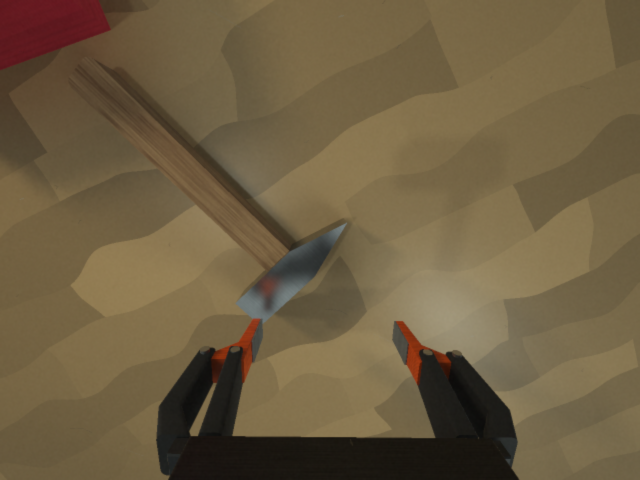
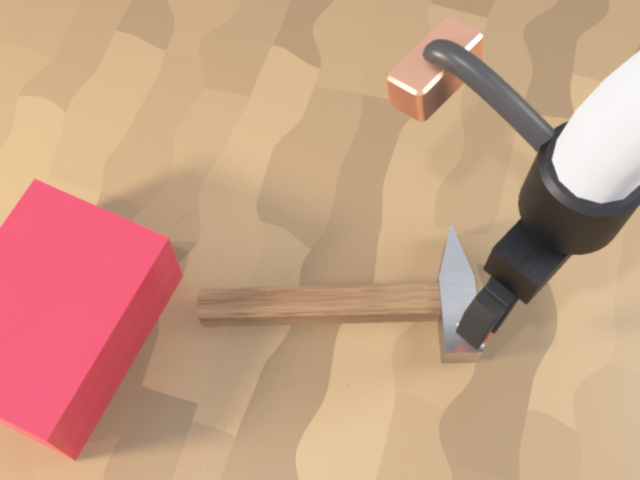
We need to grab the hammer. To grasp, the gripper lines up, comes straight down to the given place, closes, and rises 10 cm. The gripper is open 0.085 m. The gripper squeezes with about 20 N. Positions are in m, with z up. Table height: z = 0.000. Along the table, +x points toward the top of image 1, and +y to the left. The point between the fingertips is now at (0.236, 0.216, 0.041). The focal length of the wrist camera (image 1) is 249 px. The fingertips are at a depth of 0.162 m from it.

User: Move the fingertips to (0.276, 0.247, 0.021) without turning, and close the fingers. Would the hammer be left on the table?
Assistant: No
